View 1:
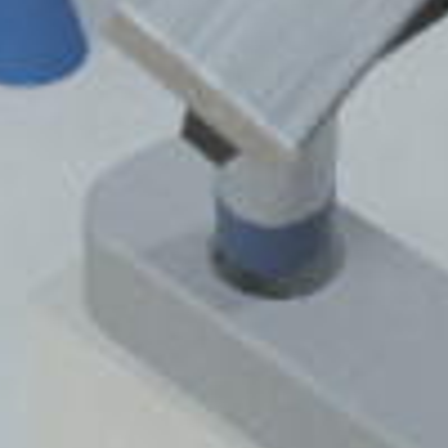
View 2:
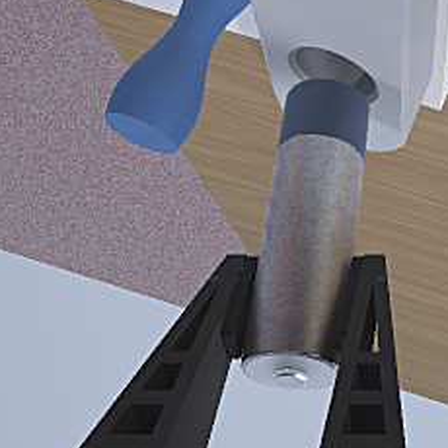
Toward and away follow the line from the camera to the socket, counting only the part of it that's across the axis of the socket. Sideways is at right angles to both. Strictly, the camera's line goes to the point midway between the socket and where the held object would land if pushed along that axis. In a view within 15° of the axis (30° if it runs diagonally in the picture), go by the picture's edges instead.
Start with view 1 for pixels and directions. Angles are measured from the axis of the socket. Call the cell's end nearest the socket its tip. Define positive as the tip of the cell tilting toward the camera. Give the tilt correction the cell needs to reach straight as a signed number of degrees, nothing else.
20
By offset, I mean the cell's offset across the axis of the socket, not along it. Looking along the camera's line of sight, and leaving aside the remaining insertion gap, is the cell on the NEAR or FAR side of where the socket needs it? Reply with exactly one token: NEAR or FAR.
NEAR
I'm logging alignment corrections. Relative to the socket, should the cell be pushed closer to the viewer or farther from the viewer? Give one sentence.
It should be pushed farther from the viewer.
